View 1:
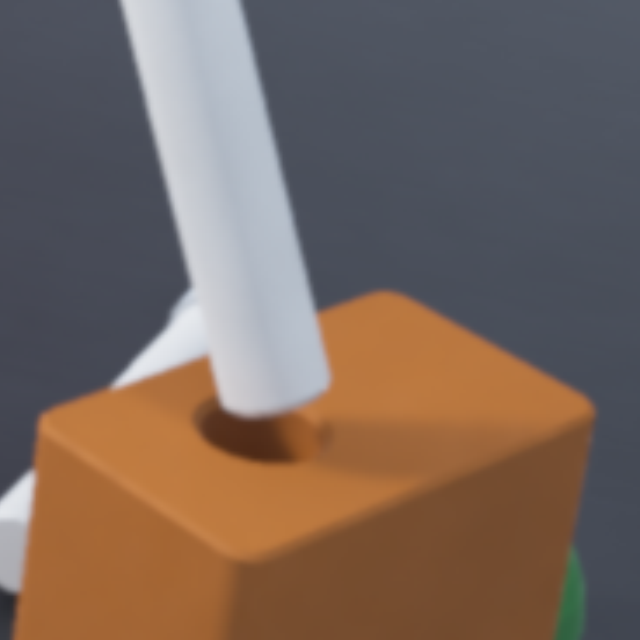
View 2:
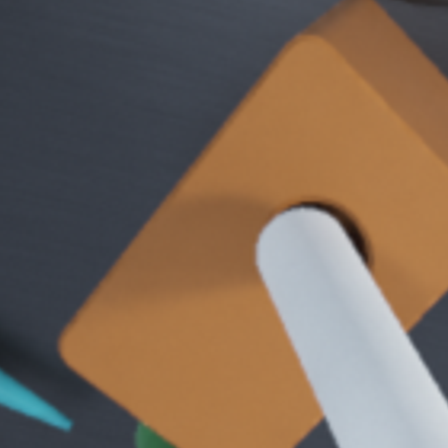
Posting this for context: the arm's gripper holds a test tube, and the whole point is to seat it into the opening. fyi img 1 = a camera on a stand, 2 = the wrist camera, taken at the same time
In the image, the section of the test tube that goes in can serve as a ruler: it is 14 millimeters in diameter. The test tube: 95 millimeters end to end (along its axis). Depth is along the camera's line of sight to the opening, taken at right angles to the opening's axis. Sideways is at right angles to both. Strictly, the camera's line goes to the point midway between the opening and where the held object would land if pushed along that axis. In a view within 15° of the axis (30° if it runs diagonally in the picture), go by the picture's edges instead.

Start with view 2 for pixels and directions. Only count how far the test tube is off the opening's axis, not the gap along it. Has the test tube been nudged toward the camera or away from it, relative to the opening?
Toward it
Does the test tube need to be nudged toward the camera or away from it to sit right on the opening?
Away from it
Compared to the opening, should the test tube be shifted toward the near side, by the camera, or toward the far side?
Toward the far side, 1.5 mm.
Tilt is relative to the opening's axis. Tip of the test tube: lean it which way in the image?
Right
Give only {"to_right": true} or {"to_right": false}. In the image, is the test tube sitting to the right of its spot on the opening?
{"to_right": false}
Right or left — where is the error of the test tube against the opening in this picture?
Left
